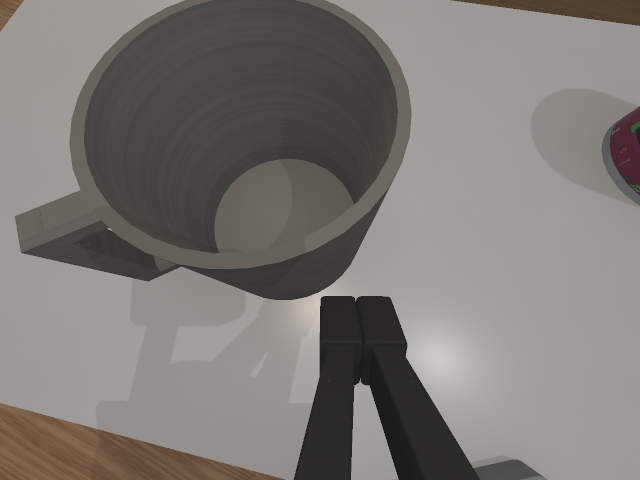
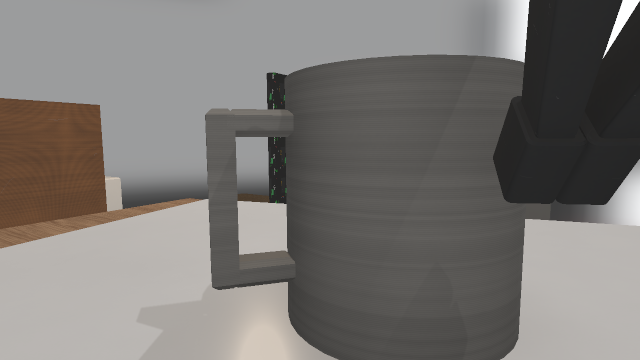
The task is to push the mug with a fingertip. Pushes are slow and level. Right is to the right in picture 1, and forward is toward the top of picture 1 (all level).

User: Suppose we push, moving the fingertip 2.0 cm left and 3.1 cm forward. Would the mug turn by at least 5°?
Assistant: No

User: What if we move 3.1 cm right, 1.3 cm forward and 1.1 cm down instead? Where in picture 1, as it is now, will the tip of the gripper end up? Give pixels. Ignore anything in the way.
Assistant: [435, 278]

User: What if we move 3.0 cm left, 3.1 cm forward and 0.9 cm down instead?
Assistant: [271, 232]
